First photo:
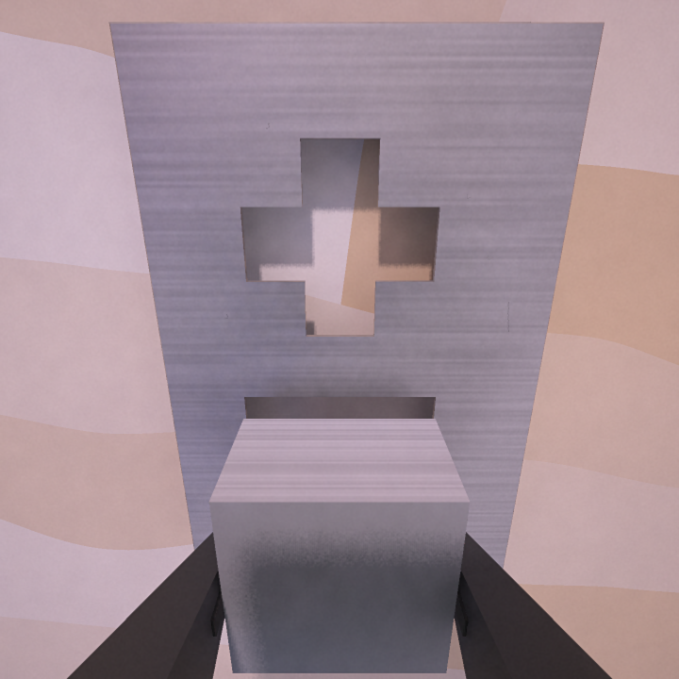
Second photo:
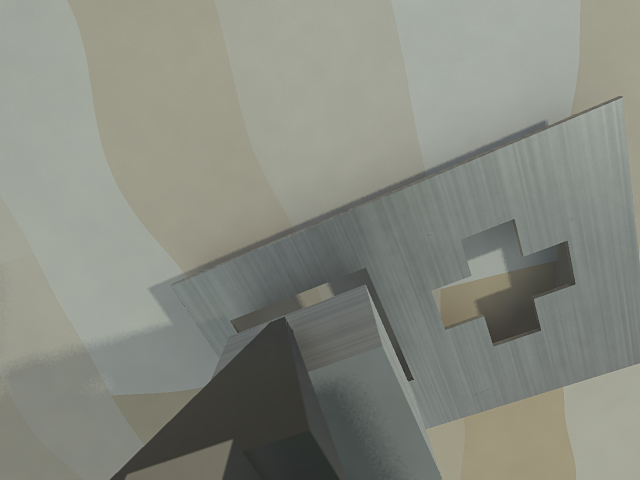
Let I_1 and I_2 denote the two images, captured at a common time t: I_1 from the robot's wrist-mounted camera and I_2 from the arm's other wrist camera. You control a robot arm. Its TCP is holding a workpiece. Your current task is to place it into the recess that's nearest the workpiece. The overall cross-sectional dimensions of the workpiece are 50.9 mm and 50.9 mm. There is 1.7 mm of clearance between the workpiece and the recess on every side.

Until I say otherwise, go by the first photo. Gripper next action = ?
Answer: It's lined up and straight, so guide it straight in.
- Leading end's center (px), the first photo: (339, 495)
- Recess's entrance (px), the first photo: (340, 475)
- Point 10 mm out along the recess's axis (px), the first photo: (340, 499)
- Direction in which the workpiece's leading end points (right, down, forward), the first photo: [0.00, -0.35, 0.94]
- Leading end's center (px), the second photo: (324, 366)
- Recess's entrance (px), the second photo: (325, 351)
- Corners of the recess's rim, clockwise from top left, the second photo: (229, 320), (365, 267), (413, 379), (292, 420)
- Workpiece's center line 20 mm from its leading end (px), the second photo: (325, 413)
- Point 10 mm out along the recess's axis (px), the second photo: (325, 370)
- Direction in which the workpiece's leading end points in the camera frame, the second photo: [0.00, -0.35, 0.94]
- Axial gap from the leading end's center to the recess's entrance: 8 mm
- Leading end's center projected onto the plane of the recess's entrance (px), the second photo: (324, 351)
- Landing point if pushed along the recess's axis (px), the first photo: (339, 476)
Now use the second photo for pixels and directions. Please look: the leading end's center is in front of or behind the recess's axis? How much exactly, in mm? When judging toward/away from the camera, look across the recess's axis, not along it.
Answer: 0 mm
